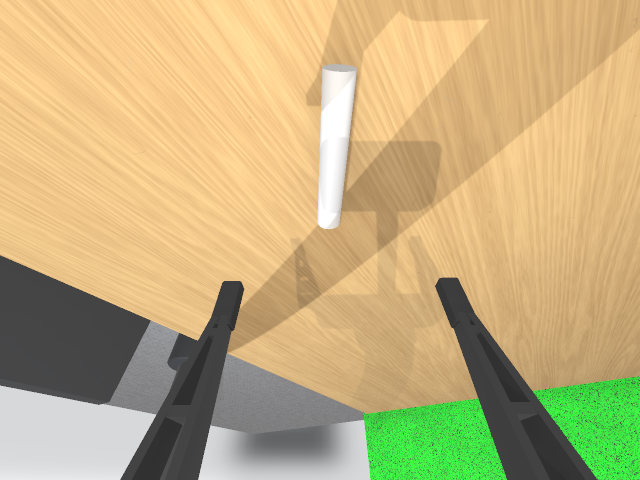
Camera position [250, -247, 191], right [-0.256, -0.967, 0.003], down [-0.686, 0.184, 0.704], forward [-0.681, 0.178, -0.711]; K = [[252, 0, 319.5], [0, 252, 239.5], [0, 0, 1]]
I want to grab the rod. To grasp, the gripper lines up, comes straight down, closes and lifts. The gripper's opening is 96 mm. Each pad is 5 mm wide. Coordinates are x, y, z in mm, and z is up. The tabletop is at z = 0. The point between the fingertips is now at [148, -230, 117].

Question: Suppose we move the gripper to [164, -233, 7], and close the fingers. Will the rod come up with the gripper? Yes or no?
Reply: Yes

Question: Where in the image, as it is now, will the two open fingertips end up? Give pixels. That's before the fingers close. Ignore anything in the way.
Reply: [268, 152] and [394, 149]

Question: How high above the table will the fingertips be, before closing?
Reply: 7 mm

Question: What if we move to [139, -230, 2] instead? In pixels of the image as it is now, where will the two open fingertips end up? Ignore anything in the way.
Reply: [276, 177] and [390, 175]

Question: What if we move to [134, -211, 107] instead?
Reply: [227, 289] and [394, 286]
